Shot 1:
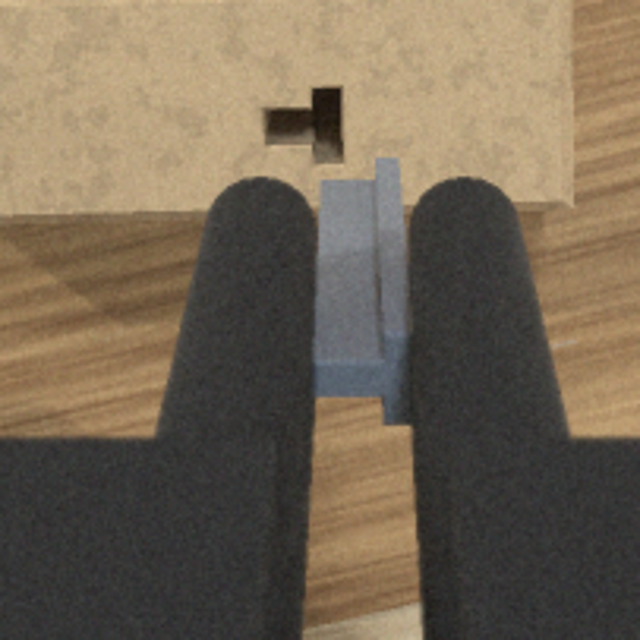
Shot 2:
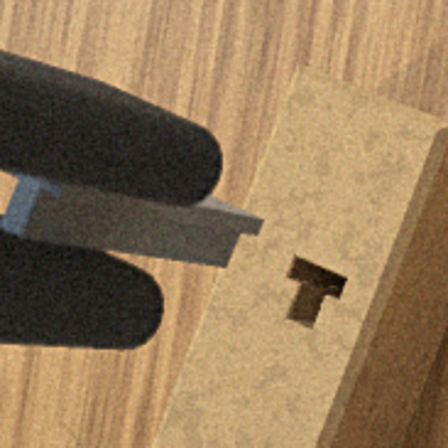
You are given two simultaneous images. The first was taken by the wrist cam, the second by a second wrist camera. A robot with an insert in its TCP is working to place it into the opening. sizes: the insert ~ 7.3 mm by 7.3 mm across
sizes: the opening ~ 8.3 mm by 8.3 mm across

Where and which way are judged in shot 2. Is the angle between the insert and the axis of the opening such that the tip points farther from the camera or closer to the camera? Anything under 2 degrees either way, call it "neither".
Farther
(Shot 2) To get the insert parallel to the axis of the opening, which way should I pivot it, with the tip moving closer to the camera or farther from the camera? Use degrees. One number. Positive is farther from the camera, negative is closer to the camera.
-2
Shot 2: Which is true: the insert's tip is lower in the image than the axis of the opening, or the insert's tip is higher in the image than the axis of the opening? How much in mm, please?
Higher, 5.9 mm
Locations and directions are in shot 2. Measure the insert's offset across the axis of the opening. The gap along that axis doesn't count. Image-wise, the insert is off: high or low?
High
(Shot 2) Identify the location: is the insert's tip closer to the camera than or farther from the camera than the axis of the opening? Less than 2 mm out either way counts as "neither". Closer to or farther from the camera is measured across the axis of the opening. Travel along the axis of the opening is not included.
neither
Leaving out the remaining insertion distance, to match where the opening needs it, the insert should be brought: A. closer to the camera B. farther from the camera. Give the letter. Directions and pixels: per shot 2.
B
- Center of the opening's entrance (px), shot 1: [303, 127]
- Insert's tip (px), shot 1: [359, 194]
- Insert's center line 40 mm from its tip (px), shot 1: [363, 369]
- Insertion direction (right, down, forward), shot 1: [0.00, -0.14, 0.99]
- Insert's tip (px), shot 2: [228, 236]
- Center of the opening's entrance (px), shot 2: [310, 295]
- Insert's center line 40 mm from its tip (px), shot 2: [35, 200]
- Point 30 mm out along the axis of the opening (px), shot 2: [191, 279]
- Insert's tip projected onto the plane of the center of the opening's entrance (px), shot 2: [326, 254]
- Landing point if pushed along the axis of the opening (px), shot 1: [359, 126]
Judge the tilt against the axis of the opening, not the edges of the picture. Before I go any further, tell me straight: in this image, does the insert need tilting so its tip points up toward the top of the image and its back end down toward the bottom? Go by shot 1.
No
